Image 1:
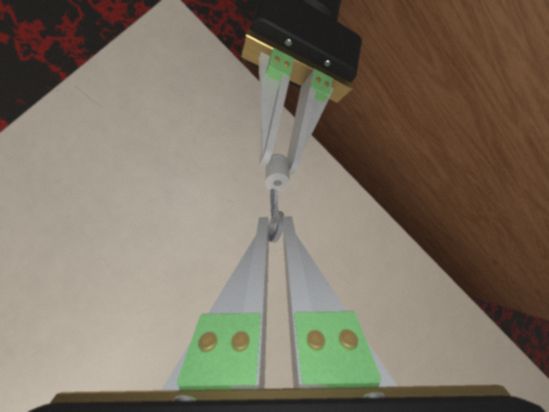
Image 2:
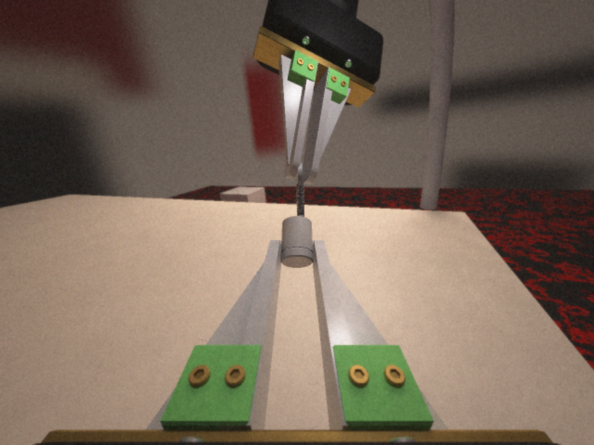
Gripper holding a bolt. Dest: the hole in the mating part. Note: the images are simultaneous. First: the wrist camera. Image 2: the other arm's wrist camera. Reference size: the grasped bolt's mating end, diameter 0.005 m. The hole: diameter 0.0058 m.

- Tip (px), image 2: (300, 217)
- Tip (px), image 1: (273, 190)
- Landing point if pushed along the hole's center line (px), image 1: (273, 184)
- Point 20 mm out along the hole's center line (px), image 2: (297, 197)
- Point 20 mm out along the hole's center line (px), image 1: (278, 203)
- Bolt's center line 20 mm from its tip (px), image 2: (300, 191)
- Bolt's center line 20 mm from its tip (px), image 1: (274, 211)
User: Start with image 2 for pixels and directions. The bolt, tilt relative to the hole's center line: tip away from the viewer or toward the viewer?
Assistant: Away
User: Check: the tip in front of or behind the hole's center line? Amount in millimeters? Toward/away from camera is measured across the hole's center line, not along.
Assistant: 2.5 mm behind
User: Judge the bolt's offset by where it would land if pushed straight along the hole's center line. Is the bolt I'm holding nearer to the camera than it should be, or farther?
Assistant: It's farther than it should be.
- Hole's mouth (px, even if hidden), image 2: (297, 224)
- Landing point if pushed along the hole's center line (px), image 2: (300, 226)
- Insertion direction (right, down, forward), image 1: [-0.01, -0.75, 0.66]
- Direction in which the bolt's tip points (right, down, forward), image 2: [0.01, 0.88, -0.47]
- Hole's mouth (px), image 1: (277, 183)
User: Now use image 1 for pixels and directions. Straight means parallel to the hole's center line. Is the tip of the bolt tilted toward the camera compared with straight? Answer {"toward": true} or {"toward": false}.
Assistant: {"toward": false}
